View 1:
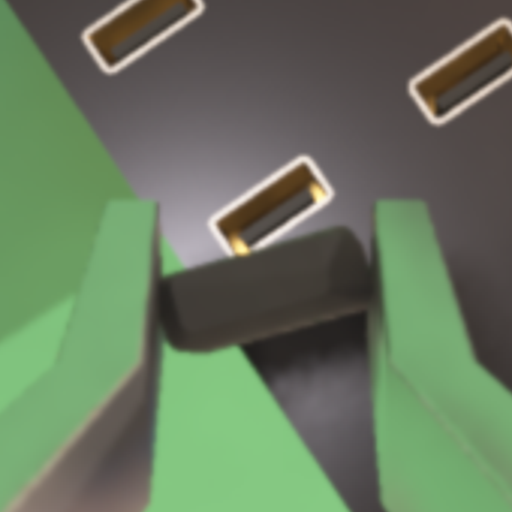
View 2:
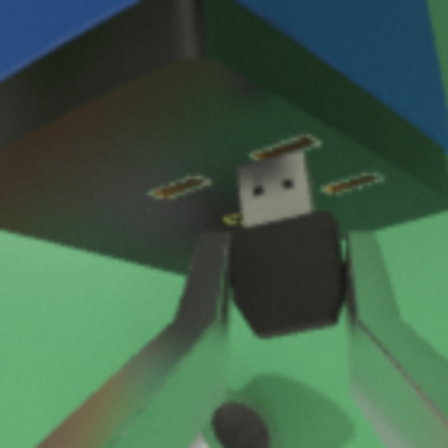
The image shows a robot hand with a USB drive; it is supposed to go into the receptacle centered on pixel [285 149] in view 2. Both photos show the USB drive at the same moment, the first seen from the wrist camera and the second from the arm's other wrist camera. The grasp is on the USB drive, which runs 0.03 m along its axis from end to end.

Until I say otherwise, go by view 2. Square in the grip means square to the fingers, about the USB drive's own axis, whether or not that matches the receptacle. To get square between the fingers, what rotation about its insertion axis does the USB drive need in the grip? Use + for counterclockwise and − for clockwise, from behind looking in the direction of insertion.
-15°
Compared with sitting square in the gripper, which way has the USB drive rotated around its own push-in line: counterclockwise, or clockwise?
It has rotated counterclockwise, by 15 degrees.
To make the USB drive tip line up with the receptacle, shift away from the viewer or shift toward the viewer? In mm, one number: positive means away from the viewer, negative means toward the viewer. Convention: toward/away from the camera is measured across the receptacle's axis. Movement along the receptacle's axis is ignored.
11
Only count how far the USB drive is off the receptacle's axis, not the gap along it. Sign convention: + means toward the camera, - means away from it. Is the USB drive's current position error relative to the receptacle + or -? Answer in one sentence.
The error is +.
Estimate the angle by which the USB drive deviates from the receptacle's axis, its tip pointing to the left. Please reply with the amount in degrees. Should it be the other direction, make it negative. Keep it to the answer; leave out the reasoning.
2
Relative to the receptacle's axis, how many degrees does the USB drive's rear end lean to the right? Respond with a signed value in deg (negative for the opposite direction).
2
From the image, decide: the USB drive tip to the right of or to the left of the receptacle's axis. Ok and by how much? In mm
Left, 3 mm
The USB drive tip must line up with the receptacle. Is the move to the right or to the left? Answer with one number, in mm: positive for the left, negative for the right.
-3
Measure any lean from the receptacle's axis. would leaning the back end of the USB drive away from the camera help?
yes
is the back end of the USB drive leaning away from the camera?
no
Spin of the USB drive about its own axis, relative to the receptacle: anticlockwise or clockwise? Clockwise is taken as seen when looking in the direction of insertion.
Clockwise
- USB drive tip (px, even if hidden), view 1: (291, 302)
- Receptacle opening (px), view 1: (270, 208)
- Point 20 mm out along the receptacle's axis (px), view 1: (252, 179)
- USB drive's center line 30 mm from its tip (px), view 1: (250, 285)
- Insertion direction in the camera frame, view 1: [0.09, 0.08, 0.99]
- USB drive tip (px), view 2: (272, 162)
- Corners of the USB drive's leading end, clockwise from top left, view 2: (236, 165), (302, 149), (308, 159), (244, 174)
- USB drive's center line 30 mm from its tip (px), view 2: (295, 328)
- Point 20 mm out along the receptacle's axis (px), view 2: (295, 249)
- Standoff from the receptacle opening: 7 mm
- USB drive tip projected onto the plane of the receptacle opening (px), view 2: (269, 125)
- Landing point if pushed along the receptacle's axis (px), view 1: (296, 307)
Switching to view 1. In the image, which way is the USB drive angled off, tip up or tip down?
Tip up
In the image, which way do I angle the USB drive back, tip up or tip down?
Tip down
